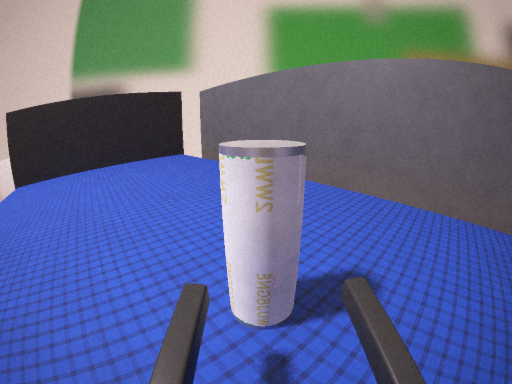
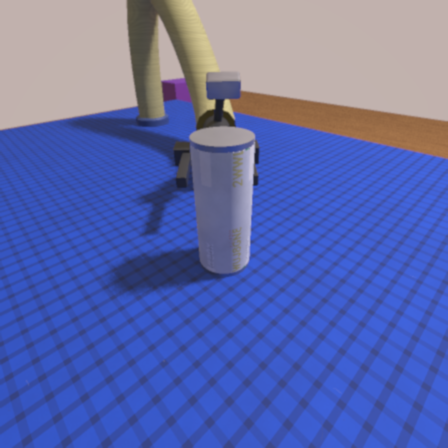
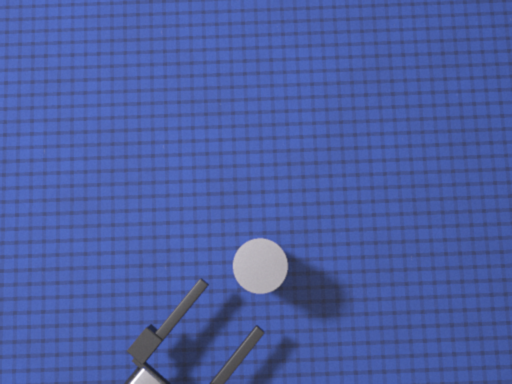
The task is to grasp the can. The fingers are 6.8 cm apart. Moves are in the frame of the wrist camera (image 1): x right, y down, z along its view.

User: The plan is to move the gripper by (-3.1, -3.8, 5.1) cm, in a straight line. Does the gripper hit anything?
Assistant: Yes
